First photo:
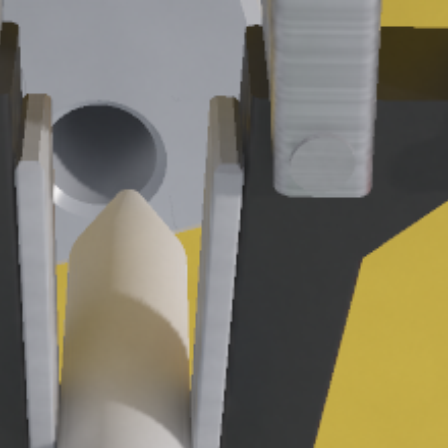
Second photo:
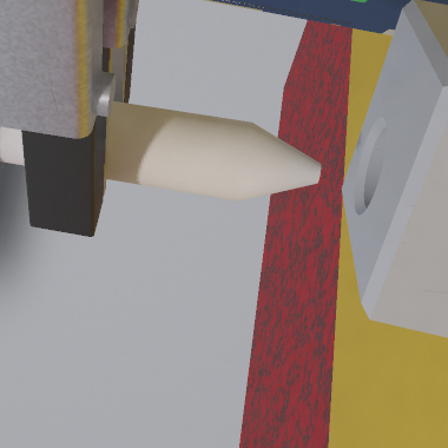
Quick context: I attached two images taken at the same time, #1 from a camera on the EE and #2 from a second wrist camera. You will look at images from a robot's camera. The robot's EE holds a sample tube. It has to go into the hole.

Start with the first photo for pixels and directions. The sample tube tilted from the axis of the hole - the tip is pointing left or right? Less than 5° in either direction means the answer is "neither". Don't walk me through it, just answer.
neither
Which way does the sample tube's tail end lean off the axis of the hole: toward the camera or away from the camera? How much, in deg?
away, 3°
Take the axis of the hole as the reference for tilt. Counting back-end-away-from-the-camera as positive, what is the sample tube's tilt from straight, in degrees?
3 degrees
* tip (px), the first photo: [128, 201]
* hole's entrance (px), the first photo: [99, 161]
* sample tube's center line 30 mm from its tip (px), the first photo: [125, 388]
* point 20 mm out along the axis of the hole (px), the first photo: [90, 264]
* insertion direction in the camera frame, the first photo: [0.05, -0.70, 0.71]
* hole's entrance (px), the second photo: [369, 166]
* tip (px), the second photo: [318, 173]
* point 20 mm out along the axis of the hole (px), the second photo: [240, 139]
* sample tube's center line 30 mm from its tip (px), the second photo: [125, 142]
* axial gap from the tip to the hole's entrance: 0.008 m
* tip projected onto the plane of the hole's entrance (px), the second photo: [369, 184]
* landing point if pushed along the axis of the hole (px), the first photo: [130, 164]
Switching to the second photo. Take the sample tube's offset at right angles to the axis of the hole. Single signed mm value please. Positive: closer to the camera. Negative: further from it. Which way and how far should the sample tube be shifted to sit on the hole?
-2
